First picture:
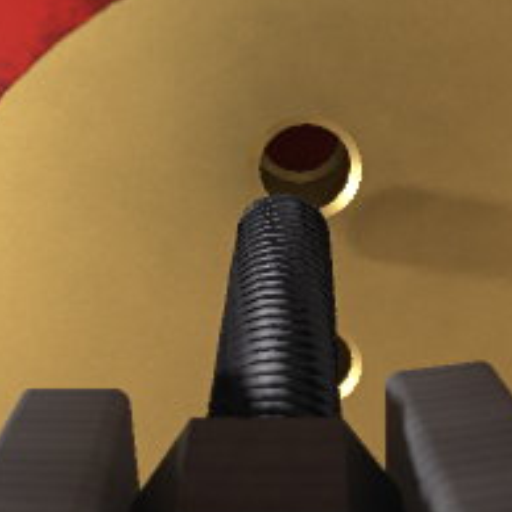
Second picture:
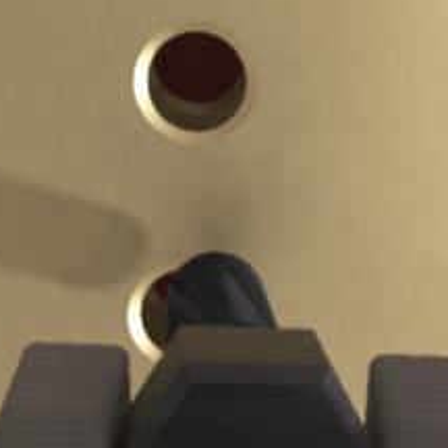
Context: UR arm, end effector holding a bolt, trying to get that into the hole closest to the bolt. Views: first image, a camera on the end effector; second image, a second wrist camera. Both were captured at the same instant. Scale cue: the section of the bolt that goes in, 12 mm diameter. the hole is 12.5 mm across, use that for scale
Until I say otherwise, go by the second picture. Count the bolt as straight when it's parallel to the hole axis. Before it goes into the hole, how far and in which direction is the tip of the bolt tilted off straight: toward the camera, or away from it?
6° away from the camera
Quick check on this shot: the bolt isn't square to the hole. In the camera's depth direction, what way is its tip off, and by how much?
Away from the camera, 6°
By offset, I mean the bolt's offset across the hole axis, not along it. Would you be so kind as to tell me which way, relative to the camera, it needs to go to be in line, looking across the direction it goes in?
Away from the camera
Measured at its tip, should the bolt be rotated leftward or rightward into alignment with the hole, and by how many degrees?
Rightward, 2°
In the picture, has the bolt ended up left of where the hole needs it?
No
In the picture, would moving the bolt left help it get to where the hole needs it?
Yes
